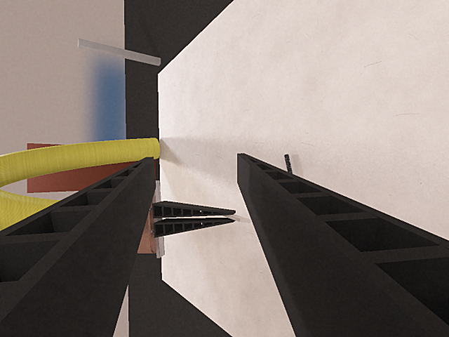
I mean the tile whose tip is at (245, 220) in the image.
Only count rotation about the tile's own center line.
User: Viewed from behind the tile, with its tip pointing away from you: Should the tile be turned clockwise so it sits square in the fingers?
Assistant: yes
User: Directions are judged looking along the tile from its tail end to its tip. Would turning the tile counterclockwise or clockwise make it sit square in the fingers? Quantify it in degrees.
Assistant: clockwise, 12 degrees
